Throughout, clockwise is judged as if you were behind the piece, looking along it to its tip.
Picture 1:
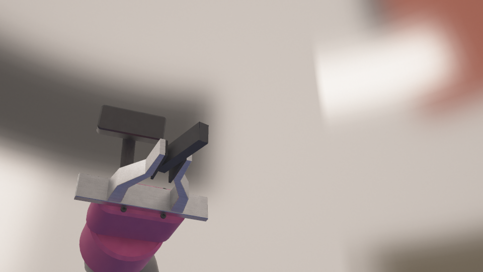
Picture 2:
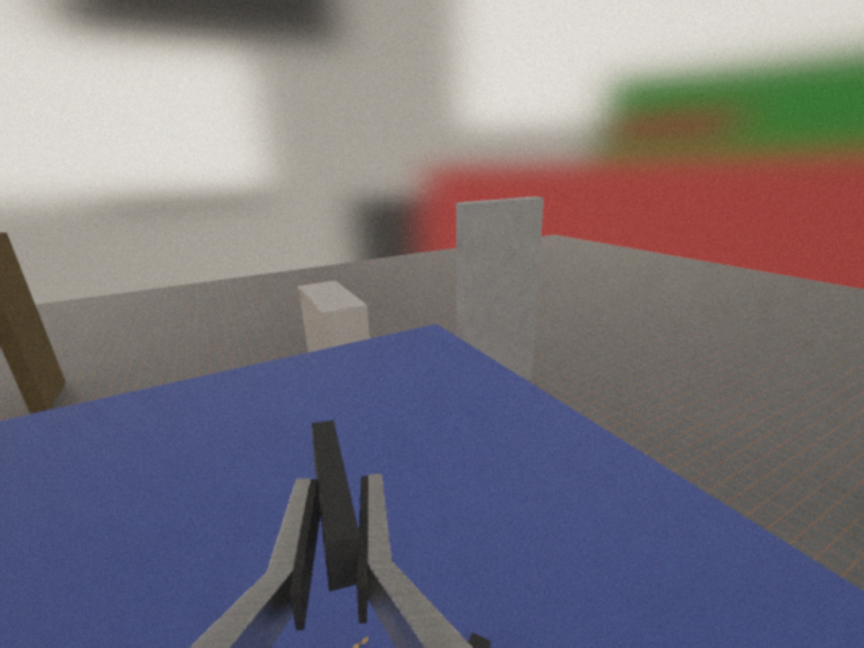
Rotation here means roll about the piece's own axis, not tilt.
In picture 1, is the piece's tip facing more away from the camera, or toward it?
Toward
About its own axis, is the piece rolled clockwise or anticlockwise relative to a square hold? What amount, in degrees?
Clockwise, 0.2°
